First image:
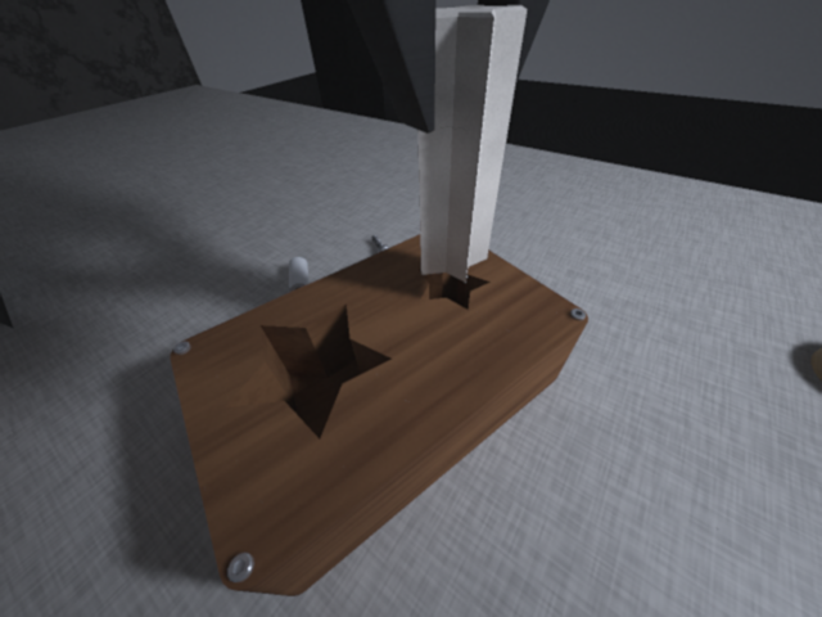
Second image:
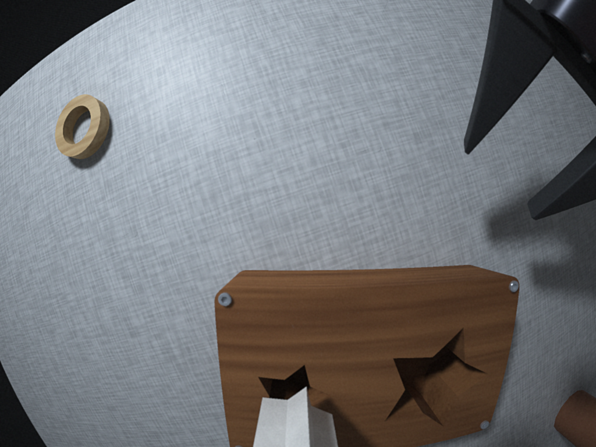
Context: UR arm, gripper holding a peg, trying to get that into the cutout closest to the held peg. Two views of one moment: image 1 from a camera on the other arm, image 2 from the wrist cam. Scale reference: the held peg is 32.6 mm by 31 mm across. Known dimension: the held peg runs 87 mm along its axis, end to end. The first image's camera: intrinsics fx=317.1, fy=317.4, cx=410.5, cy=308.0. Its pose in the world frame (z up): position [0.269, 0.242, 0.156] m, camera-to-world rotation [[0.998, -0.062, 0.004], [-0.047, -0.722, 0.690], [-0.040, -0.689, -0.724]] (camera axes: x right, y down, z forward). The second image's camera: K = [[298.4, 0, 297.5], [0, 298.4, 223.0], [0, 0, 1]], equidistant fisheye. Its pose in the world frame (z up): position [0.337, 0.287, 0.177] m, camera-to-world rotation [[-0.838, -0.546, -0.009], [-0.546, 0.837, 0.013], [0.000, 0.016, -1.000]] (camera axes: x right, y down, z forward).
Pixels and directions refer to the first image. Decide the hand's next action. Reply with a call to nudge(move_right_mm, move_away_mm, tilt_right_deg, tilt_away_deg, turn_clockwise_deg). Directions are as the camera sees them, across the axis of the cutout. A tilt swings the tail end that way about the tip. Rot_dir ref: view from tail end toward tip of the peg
nudge(1.1, 0.9, 0, 0, 0)
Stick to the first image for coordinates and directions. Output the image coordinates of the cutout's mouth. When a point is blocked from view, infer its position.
(451, 283)
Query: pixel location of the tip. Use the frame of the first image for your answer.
(450, 261)
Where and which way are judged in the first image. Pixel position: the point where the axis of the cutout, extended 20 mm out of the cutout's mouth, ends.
(453, 250)
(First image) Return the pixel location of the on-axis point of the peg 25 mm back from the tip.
(453, 213)
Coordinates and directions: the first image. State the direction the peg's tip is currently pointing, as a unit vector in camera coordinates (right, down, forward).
[0.04, 0.69, 0.72]
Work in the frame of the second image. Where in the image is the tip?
(294, 414)
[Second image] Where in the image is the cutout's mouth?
(291, 397)
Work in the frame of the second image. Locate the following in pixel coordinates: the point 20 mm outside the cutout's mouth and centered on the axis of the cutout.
(291, 420)
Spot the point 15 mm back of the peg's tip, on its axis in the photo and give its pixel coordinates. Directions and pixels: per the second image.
(294, 434)
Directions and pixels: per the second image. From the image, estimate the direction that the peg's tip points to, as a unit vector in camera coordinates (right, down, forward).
[0.00, -0.02, 1.00]
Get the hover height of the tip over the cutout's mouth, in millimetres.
14.6
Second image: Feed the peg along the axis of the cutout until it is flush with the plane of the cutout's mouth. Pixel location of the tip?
(294, 397)
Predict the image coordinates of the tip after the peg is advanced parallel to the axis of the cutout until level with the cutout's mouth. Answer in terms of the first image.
(448, 284)
